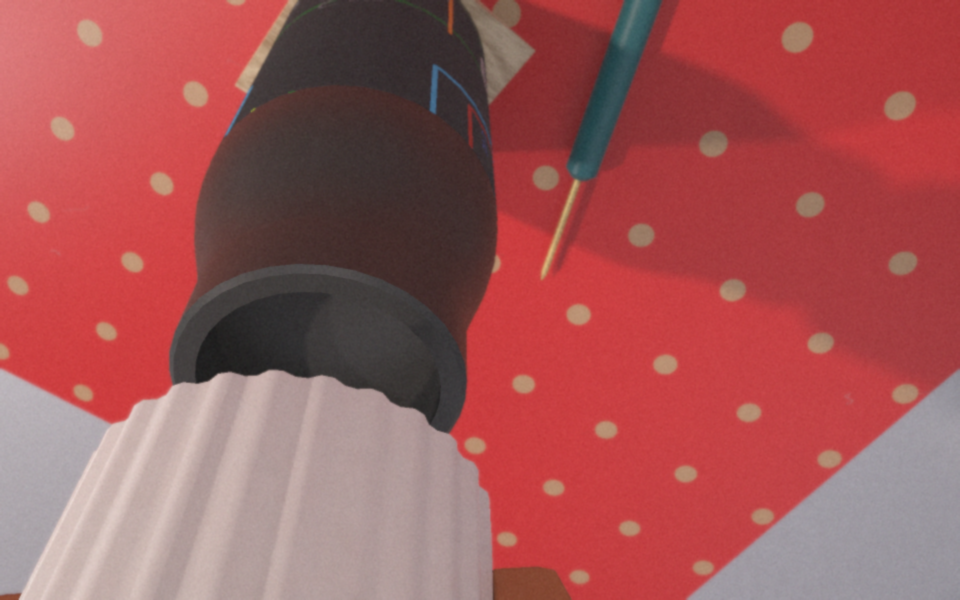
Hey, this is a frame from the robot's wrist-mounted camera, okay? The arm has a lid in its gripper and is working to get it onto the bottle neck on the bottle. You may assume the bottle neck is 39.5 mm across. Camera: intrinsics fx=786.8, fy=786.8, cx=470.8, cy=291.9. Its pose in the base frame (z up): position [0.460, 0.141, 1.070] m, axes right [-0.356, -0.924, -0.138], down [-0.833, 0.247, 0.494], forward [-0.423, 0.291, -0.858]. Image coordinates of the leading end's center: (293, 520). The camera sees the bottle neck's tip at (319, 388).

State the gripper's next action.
It's lined up and straight, so push it straight on.
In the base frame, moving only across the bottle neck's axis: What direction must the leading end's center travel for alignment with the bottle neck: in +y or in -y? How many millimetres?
-y, 0.2 mm
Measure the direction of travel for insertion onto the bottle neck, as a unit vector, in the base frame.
[0.17, 0.10, -0.98]
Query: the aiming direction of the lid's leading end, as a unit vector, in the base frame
[0.14, 0.10, -0.98]
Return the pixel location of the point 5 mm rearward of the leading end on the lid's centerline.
(285, 558)
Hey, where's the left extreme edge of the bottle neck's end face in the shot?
(173, 363)
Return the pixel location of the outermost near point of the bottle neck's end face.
(341, 277)
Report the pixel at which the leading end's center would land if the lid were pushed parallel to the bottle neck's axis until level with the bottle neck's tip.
(319, 390)
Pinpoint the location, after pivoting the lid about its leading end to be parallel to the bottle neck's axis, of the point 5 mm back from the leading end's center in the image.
(285, 558)
